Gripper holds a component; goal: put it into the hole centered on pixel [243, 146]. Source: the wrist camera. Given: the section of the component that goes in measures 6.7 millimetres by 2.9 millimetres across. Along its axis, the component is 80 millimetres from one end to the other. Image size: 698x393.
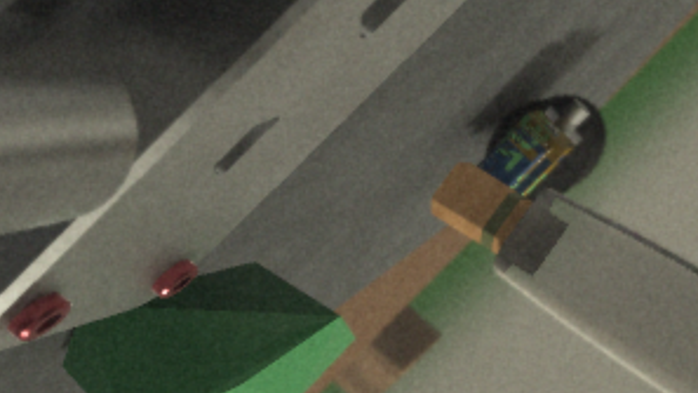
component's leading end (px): (447, 183)
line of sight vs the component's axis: 71.7 degrees
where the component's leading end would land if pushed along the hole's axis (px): (356, 96)
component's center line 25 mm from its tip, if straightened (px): (625, 353)
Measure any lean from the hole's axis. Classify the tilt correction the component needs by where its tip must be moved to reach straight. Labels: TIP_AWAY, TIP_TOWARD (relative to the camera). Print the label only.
TIP_TOWARD
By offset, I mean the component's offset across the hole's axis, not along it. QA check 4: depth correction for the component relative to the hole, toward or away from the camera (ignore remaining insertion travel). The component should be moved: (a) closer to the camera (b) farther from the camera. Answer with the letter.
a
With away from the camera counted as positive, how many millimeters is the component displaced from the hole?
12.9 mm
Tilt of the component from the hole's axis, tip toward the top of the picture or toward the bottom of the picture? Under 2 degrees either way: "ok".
down
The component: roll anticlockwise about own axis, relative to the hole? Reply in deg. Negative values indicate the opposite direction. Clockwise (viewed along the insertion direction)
-17.3
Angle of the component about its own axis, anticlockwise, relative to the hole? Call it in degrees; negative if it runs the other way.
-17.3
